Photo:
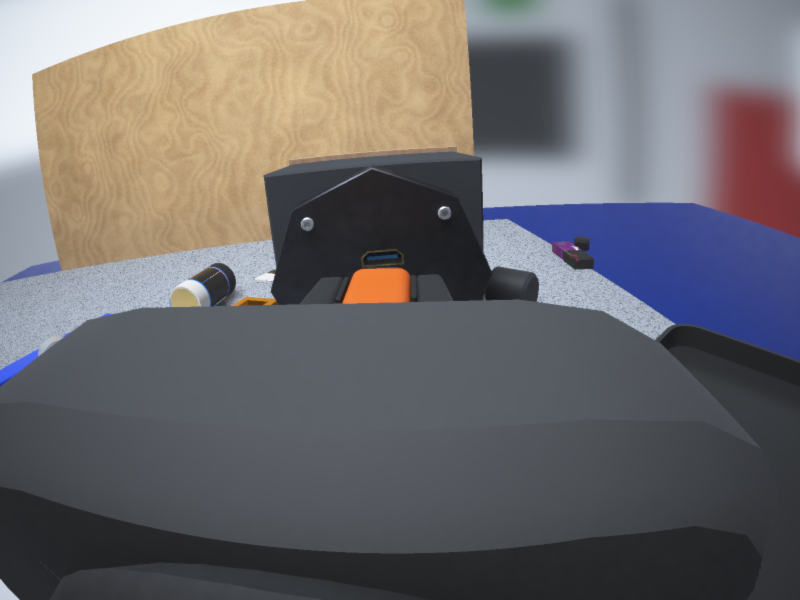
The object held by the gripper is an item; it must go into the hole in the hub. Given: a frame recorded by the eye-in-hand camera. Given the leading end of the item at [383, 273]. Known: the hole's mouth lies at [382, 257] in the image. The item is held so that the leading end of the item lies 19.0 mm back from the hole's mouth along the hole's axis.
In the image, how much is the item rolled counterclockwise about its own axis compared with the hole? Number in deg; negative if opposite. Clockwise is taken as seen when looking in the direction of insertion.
-2
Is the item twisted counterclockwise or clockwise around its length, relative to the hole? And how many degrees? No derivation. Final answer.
Clockwise, 2°
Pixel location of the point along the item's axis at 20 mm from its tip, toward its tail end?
[379, 296]
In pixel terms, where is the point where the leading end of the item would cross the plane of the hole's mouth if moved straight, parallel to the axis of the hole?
[382, 257]
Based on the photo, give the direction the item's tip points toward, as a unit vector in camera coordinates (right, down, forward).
[0.02, -0.38, 0.92]
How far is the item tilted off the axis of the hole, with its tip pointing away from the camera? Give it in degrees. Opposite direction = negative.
-1
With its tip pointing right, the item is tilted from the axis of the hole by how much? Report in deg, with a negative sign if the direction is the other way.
5
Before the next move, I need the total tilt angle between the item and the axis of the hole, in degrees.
5°
